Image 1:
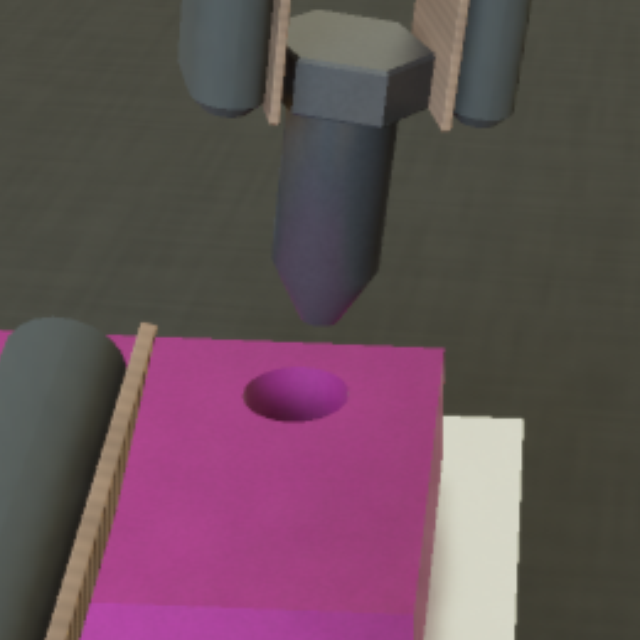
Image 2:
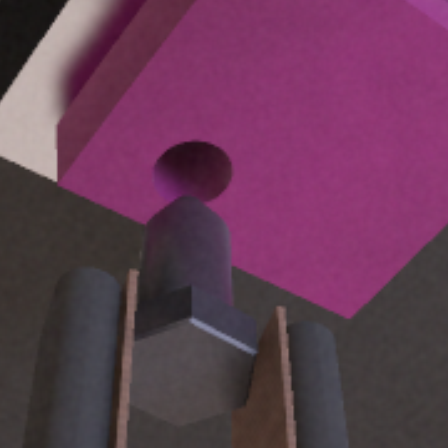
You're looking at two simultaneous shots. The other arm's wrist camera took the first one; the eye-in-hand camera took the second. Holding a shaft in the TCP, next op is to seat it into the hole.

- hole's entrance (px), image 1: (296, 393)
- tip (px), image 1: (319, 317)
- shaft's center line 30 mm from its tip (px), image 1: (342, 110)
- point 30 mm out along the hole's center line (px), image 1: (289, 199)
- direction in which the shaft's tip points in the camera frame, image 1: [-0.17, 0.85, 0.50]
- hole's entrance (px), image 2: (192, 174)
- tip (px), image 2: (186, 207)
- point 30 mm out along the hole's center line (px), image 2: (213, 288)
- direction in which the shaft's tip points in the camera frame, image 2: [0.01, -0.65, 0.76]
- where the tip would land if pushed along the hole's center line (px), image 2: (179, 162)
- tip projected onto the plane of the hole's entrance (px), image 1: (321, 398)
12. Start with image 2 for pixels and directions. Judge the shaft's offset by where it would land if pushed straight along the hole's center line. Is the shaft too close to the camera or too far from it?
Too close
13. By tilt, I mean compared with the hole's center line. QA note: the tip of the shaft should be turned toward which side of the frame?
Left
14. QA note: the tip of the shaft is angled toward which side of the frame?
Right
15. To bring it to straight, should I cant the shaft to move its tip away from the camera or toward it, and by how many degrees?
Tip toward the camera, 3°
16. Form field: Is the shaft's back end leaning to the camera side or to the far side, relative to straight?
The back end leans 3° to the camera side.
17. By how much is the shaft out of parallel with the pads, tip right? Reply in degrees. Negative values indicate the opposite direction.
0
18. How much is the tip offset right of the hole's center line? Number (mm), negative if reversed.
-2.0
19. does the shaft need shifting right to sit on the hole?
yes
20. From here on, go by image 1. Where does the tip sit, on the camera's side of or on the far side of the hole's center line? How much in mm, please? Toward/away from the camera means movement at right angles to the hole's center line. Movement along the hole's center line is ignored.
camera's side, 1.4 mm
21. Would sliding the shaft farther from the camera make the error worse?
No
